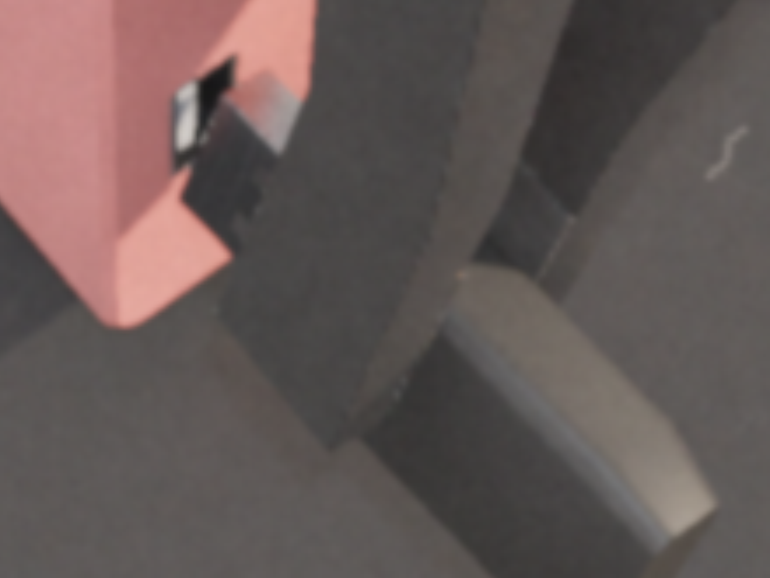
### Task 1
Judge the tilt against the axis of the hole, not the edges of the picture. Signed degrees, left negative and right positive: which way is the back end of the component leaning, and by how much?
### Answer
+3°
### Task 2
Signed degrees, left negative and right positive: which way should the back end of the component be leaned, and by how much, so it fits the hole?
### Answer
-3°
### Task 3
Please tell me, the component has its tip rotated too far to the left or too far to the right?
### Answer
Too far to the left.
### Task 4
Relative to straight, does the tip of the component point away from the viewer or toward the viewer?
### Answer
toward
